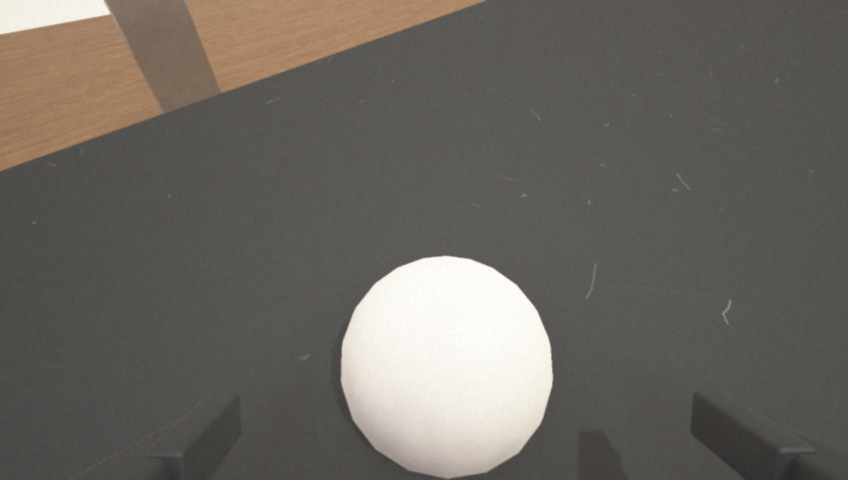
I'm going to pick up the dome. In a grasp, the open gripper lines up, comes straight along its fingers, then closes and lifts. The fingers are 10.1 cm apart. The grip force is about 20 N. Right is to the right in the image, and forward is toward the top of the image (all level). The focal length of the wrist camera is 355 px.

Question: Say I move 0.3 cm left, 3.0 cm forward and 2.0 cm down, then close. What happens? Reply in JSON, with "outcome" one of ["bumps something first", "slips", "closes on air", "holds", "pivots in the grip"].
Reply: {"outcome": "holds"}

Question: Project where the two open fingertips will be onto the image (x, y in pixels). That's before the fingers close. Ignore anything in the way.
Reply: (287, 337) and (600, 337)

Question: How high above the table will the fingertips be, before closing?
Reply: 1.2 cm

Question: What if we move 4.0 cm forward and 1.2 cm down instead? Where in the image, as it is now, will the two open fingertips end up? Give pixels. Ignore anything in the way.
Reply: (298, 297) and (606, 297)
